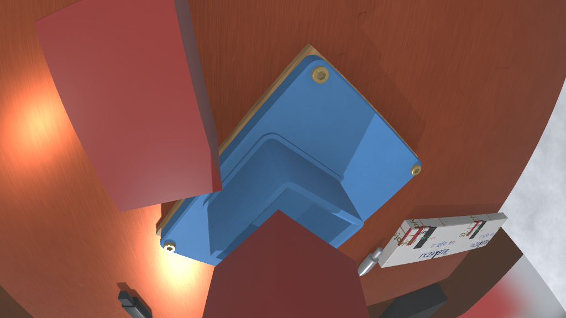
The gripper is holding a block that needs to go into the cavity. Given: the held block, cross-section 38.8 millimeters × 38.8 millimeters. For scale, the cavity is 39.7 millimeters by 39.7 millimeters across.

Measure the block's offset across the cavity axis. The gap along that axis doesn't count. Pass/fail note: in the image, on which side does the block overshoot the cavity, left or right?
Left
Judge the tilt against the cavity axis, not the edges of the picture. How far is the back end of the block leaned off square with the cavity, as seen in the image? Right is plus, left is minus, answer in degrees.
-11°
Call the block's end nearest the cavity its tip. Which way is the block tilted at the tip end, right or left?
Right
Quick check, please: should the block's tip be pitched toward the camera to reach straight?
Yes
